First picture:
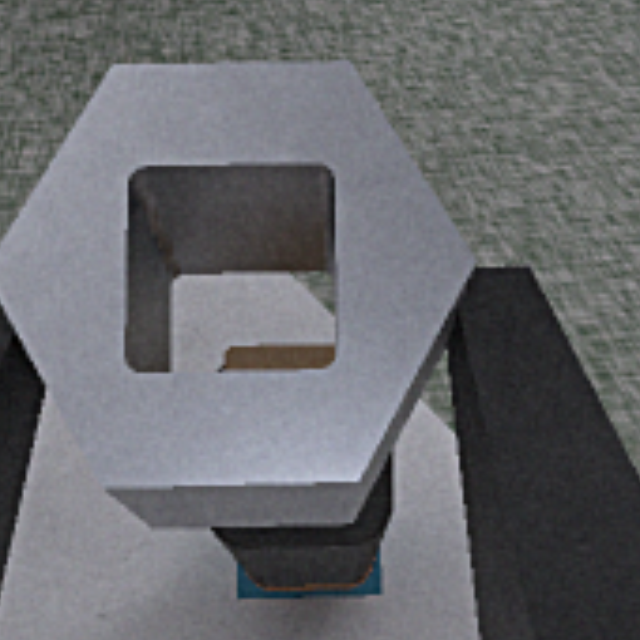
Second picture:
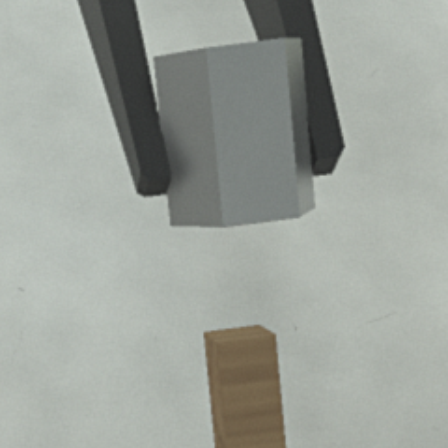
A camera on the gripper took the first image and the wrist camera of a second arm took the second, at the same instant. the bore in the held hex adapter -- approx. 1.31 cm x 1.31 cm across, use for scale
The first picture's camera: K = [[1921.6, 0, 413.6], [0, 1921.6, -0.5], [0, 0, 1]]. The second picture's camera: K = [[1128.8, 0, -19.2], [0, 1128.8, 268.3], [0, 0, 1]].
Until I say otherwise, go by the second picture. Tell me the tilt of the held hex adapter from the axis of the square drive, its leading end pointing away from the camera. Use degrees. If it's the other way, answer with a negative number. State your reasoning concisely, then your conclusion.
If it were straight, the held hex adapter would be seen about 84° from end-on
It's seen about 84° from end-on
Its back end leans 84 - 84 = 0°
Final answer: 0

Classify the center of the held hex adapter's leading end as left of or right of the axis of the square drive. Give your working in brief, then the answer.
Leading end at x=243, y=217, square drive at x=238, y=333
Gap along the axis ≈ 24.7 mm
Pushed straight on, it lands at x=253, y=333
Its miss has a component of 14.9 px right
Scale that way ≈ 4.82 px/mm
Offset = 14.9 / 4.82 = 3.1 mm
Final answer: Right

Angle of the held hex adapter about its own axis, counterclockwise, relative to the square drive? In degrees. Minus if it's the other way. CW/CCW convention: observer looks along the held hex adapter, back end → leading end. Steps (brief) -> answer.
Across its leading end, its midline runs from x=174, y=226 to x=311, y=209
Matched to the square drive, that would run from x=174, y=226 to x=311, y=209
So it's rolled about 0°
Final answer: 0

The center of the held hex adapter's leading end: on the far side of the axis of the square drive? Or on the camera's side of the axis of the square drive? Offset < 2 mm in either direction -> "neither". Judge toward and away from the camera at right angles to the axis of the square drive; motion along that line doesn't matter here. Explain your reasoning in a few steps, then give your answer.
Leading end at x=243, y=217, square drive at x=238, y=333
Gap along the axis ≈ 24.7 mm
Pushed straight on, it lands at x=253, y=333
Its miss has a component of 0.9 px towards the camera
Scale that way ≈ 0.97 px/mm
Offset = 0.9 / 0.97 = 0.9 mm
Final answer: neither
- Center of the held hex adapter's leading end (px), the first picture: x=252, y=354
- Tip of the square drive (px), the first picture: x=293, y=413
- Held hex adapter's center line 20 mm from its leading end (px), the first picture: x=242, y=309
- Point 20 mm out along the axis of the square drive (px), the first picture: x=288, y=382
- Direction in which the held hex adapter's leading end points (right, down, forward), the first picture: [-0.04, 0.33, 0.94]
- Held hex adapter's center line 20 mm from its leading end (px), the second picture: x=234, y=122
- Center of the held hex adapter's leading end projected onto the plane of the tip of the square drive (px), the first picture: x=263, y=396

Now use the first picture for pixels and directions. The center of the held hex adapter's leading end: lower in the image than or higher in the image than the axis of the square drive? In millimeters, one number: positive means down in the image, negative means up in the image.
-1.6
